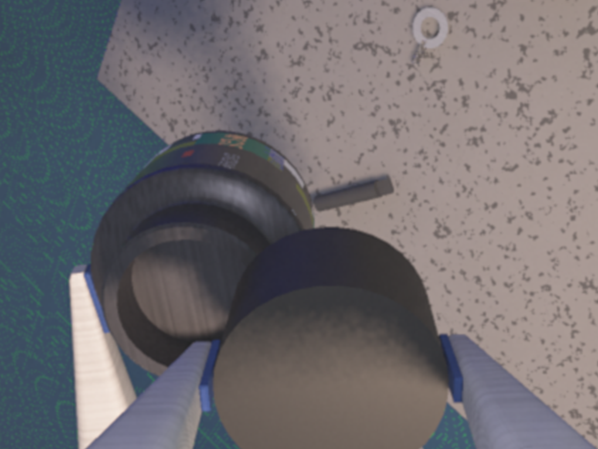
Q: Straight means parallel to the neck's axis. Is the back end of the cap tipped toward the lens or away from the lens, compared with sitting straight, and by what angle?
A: Away from the lens, 2.9°
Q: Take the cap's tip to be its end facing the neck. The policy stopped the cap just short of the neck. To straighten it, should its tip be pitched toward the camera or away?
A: Its tip should be pitched away from the camera.
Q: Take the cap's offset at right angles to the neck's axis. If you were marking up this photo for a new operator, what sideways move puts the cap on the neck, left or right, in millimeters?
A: Left, 33.1 mm
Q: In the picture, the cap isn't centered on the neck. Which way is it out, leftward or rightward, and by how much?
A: Rightward, 33.1 mm
